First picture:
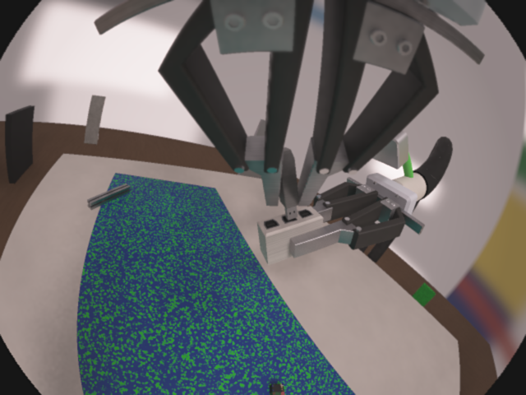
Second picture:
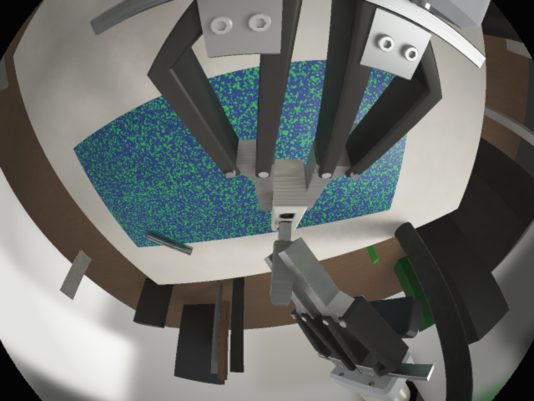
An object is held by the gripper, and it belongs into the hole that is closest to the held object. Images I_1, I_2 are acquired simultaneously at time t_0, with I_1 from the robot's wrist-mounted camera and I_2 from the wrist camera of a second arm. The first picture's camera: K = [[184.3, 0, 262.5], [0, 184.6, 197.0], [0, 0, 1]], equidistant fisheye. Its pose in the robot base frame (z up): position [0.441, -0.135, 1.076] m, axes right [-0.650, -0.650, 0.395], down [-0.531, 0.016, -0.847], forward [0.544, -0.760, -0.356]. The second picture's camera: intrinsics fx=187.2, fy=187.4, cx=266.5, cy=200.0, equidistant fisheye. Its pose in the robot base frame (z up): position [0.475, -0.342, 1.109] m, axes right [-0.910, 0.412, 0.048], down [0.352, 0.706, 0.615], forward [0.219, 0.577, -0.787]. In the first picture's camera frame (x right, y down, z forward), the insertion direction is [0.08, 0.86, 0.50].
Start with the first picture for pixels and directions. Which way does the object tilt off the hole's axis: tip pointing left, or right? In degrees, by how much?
right, 5.5°

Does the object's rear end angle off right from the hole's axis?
no

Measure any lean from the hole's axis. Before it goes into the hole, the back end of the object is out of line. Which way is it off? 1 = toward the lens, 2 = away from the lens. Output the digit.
2

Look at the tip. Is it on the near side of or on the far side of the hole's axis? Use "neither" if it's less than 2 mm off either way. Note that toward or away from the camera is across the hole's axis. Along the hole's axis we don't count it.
neither

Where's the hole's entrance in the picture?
(288, 218)

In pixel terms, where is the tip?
(290, 216)

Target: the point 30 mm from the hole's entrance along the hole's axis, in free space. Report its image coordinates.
(288, 183)

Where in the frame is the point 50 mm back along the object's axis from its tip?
(283, 153)

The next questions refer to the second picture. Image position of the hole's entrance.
(284, 223)

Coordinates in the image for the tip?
(285, 223)

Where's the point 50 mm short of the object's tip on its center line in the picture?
(280, 299)

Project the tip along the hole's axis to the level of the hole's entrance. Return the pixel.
(285, 222)

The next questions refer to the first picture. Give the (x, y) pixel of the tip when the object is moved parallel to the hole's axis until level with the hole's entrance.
(290, 217)
